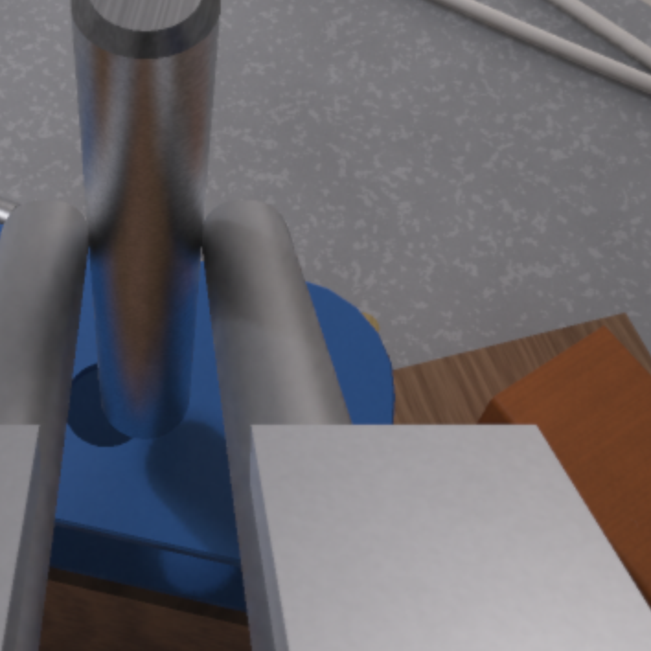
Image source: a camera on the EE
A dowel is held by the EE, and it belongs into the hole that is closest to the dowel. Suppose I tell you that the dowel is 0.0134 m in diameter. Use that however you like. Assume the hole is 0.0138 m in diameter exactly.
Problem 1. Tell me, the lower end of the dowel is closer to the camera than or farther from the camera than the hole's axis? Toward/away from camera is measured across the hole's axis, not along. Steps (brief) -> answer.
Lower end at [145, 398], hole at [107, 403]
Gap along the axis ≈ 8.2 mm
Pushed straight in, it lands at [145, 420]
Its miss has a component of 20.0 px closer to the camera
Scale that way ≈ 6.27 px/mm
Offset = 20.0 / 6.27 = 3.2 mm
Answer: Closer

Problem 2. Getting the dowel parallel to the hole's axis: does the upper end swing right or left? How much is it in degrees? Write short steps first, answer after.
Lower end at [145, 398]
50 mm back along its center line: [145, 222]
If it were straight, that would be at [139, 223]
The difference has a component of 5.8 px right
At about 8.7 px/mm, that's 5.8 / 8.7 = 0.7 mm
Its upper end leans asin(0.7 / 50) = 1° that way, so its lower end points left
Answer: Left, 1°

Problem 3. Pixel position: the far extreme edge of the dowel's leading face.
[142, 367]

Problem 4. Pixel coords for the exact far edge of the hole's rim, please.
[105, 361]

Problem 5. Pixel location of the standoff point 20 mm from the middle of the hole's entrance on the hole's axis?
[101, 347]

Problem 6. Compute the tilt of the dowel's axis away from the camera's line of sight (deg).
23°

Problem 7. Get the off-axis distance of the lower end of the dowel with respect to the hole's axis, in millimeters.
6.6 mm
